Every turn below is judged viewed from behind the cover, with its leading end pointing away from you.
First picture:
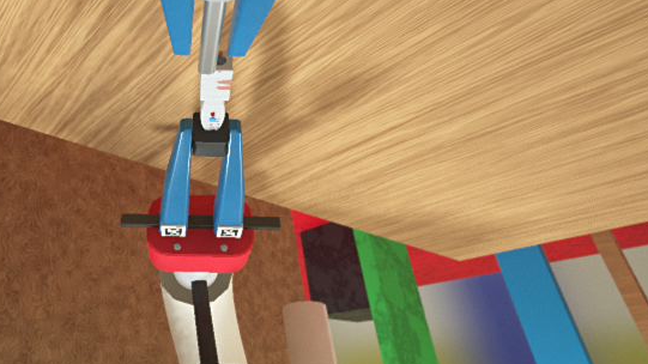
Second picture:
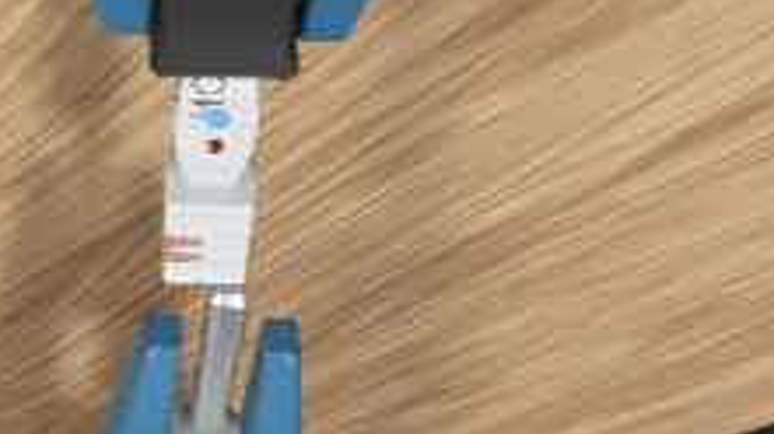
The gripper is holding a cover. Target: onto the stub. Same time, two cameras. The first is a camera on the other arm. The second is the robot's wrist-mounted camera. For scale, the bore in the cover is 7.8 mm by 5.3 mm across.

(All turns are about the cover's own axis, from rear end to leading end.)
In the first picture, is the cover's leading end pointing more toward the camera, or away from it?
toward
